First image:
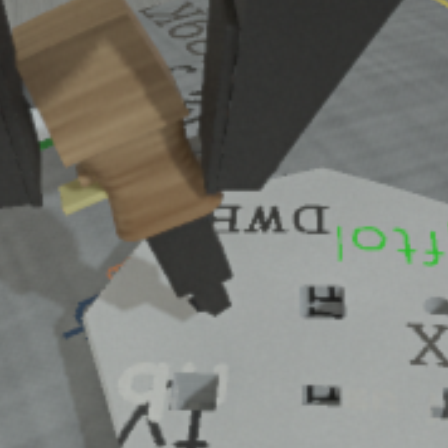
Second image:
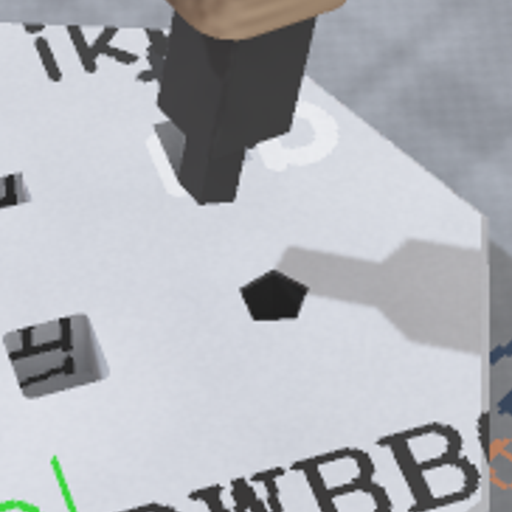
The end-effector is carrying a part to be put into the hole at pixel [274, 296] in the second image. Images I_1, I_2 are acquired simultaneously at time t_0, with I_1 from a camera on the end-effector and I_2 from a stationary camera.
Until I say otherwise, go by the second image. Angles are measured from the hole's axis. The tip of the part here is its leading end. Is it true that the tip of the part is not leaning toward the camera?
No

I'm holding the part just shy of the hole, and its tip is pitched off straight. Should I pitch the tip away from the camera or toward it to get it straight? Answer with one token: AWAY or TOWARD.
AWAY

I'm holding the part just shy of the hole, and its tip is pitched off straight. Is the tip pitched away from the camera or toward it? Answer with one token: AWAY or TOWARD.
TOWARD

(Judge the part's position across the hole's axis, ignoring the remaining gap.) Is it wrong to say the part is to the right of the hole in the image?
Yes

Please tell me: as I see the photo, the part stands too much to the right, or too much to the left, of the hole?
Too much to the left

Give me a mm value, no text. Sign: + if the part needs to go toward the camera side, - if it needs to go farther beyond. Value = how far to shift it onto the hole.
7.3

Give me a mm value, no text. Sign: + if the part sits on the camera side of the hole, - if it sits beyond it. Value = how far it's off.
-7.3

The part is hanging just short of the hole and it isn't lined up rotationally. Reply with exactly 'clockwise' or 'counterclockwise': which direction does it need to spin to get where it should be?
clockwise

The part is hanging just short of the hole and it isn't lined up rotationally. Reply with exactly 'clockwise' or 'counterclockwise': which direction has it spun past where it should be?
counterclockwise

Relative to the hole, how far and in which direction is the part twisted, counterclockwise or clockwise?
It's twisted 17° counterclockwise.

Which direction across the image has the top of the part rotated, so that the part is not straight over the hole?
Right

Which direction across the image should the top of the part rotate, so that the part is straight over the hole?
Left

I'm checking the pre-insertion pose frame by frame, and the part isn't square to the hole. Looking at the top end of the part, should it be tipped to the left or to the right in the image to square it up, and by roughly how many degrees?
To the left, about 10°
